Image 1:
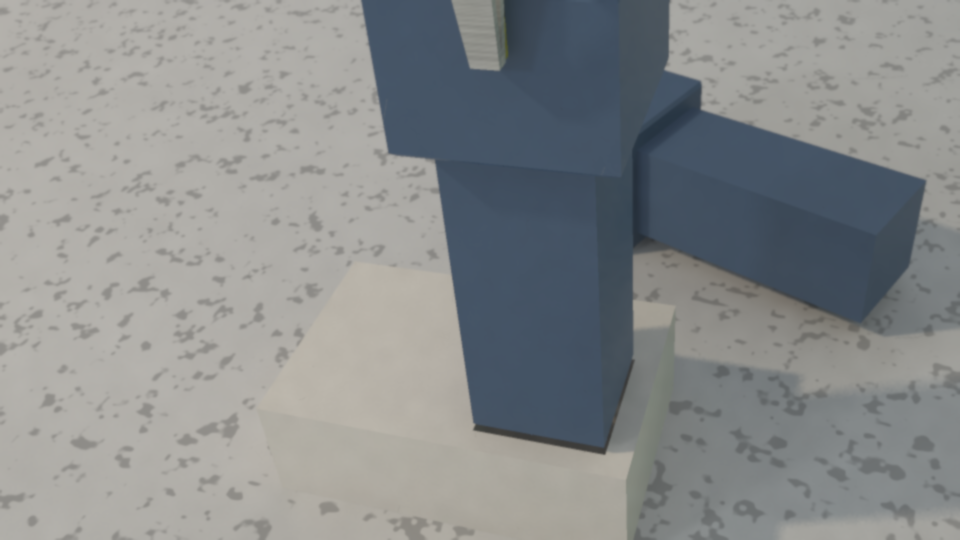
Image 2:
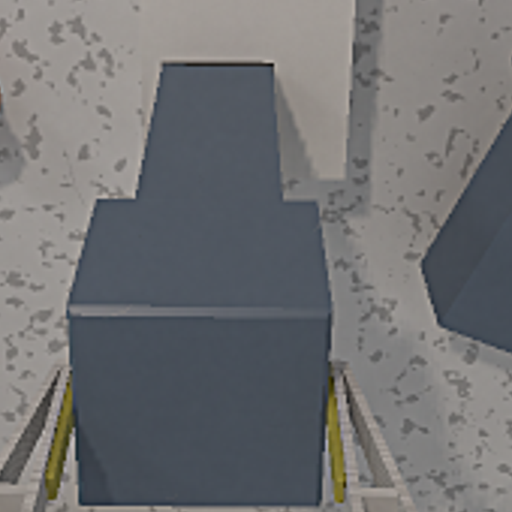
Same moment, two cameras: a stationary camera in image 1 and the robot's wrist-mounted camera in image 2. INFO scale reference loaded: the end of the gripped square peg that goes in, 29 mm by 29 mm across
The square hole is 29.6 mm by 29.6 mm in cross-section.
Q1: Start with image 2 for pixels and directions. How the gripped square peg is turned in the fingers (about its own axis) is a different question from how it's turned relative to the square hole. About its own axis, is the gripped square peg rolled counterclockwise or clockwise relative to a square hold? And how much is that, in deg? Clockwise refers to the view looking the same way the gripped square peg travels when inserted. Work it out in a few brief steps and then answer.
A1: Across its tip, its midline runs from (162, 114) to (271, 116)
Square in the fingers, that would run from (162, 114) to (271, 116)
So it's rolled about 0°
Final answer: 0 degrees
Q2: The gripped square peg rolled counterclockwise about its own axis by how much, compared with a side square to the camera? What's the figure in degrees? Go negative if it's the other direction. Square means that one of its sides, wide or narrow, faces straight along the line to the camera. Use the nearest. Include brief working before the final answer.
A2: Across its tip, its midline runs from (162, 114) to (271, 116)
Square to the camera, that would run from (162, 112) to (271, 118)
So it's rolled about 3° counterclockwise
Final answer: 3
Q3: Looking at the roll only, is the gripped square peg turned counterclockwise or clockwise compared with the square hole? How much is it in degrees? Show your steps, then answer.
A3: Across its tip, its midline runs from (162, 114) to (271, 116)
Matched to the square hole, that would run from (162, 114) to (271, 116)
So it's rolled about 0°
Final answer: 0 degrees
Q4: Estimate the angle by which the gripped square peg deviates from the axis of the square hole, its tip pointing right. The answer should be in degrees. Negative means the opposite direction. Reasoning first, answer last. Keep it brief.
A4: Tip at (217, 115)
50 mm back along its center line: (210, 223)
If it were straight, that would be at (210, 223)
The difference has a component of 0.0 px left
At about 4.66 px/mm, that's 0.0 / 4.66 = 0.0 mm
Its back end leans asin(0.0 / 50) = 0° that way
Final answer: 0
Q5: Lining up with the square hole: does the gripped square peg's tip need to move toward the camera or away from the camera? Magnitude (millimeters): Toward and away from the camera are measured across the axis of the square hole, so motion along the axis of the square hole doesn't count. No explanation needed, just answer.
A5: 0.0 mm
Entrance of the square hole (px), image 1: (555, 394)
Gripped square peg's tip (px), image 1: (555, 387)
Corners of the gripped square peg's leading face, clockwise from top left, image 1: (512, 335), (633, 354), (604, 447), (473, 423)
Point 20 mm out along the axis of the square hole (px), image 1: (551, 327)
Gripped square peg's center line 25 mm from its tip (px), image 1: (549, 302)
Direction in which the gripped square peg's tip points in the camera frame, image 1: [0.10, 0.78, 0.62]
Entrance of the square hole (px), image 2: (217, 112)
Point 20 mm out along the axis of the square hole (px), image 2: (215, 149)
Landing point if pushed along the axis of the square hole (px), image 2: (217, 112)
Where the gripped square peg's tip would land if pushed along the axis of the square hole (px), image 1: (555, 394)
